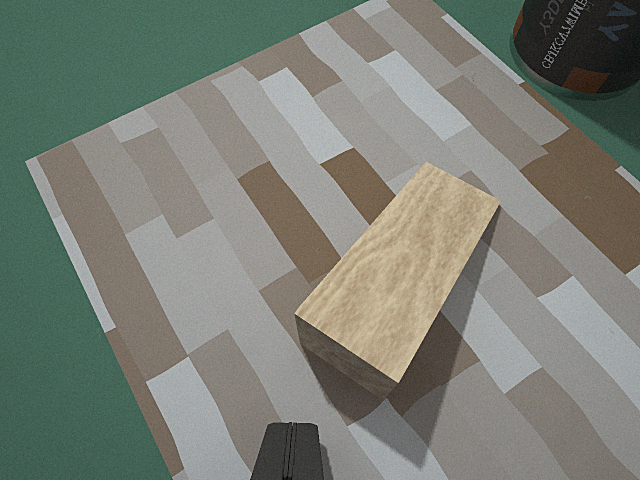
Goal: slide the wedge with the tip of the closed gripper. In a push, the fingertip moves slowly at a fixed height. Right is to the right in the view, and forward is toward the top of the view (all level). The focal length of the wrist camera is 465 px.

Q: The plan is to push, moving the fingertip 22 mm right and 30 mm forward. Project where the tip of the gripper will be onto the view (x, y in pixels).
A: [357, 336]

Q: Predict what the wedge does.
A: It slides along with almost no turn.
